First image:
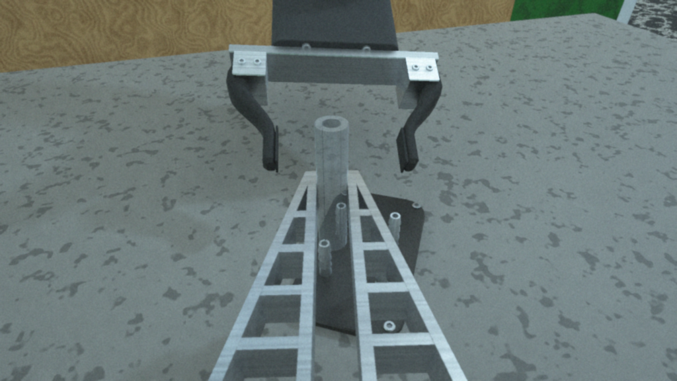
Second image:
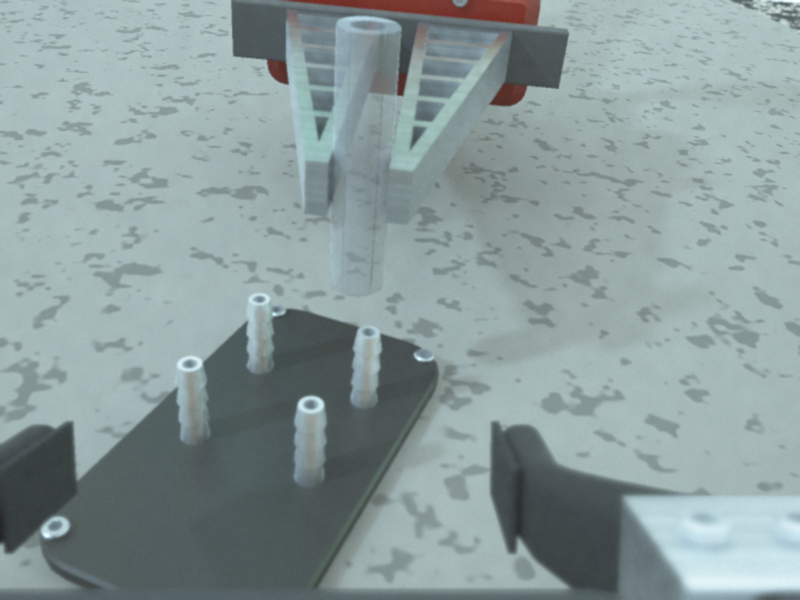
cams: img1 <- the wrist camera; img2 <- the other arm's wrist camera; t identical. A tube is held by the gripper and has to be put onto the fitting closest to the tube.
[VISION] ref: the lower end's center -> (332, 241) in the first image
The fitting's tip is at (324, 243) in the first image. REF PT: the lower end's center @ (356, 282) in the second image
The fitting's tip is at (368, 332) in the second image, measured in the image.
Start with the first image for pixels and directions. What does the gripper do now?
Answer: Move the tube 3.6 mm left and 6.7 mm farther from the camera. Then slide it straight on.
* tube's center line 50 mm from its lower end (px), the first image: (331, 131)
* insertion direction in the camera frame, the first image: [0.01, 0.79, 0.61]
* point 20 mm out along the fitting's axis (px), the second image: (374, 248)
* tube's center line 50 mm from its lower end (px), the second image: (367, 43)
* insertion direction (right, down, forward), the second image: [-0.08, 0.84, 0.54]
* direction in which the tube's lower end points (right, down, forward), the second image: [-0.07, 0.83, 0.55]
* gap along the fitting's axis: 7.8 mm
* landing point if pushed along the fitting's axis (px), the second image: (354, 312)
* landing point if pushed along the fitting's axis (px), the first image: (333, 254)
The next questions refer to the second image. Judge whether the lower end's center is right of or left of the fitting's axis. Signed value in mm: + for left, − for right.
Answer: +3.2
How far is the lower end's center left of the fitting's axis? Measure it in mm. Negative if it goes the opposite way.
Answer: +3.2
